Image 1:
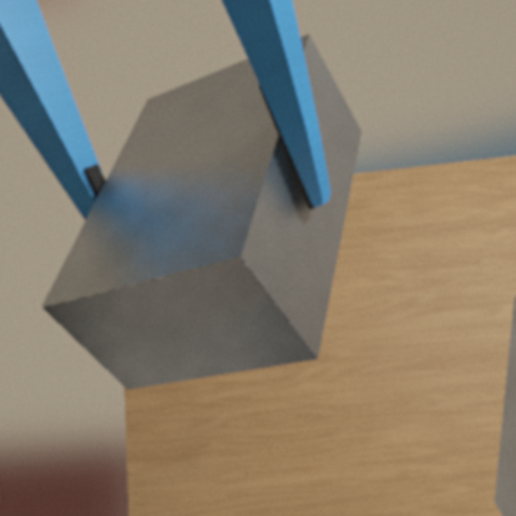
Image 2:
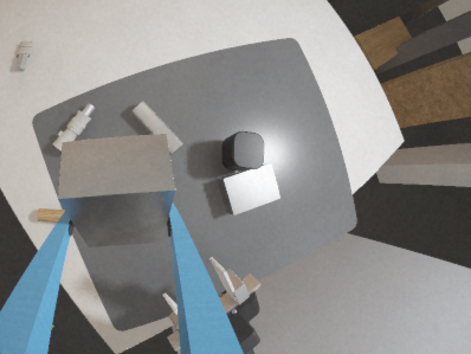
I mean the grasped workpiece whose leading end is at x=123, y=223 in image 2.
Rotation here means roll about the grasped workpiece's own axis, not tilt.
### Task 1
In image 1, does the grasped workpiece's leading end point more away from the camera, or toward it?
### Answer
toward
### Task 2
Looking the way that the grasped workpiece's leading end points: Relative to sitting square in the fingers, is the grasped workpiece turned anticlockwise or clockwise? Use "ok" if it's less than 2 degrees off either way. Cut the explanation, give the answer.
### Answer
anticlockwise
